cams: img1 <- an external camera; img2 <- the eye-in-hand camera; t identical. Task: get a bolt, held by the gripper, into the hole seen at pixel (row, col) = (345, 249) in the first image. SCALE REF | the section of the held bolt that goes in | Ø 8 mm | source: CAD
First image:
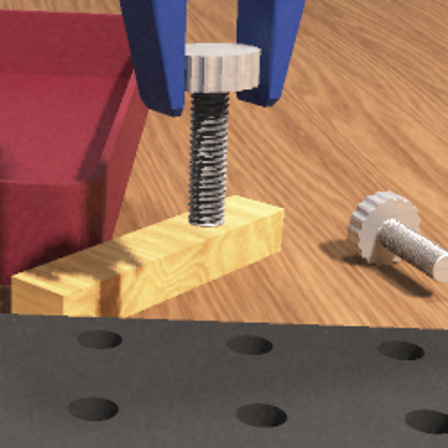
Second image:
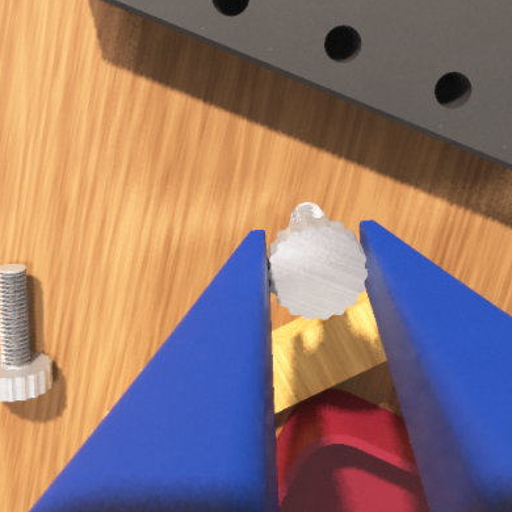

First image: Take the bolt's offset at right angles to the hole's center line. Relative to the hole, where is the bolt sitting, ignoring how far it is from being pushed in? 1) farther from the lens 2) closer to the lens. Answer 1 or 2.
1
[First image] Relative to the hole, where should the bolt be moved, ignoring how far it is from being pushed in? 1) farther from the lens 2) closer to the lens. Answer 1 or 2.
2
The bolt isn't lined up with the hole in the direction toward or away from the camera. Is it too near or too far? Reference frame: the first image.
Too far
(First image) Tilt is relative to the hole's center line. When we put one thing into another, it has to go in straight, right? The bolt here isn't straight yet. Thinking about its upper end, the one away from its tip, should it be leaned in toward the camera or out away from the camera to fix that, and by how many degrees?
In toward the camera, 4 degrees.
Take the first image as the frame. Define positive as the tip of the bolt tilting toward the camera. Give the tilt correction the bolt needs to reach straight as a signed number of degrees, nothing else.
-4
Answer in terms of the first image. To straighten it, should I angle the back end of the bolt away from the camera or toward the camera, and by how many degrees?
Toward the camera, 4 degrees
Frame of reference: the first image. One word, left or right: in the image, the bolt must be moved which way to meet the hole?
right
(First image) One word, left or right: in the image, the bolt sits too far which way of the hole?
left
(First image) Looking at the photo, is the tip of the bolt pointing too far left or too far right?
It's pointing too far right.
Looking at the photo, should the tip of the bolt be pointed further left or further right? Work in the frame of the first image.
It should be pointed further left.
